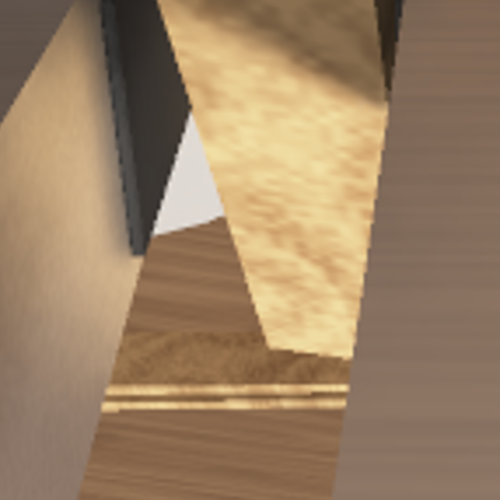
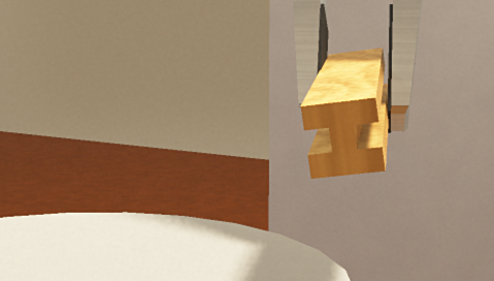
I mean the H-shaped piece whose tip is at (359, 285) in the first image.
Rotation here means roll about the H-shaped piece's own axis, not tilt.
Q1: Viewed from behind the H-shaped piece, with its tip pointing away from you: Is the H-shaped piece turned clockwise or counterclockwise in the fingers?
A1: clockwise
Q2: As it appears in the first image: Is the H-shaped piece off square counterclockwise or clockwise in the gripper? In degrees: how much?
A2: clockwise, 8°
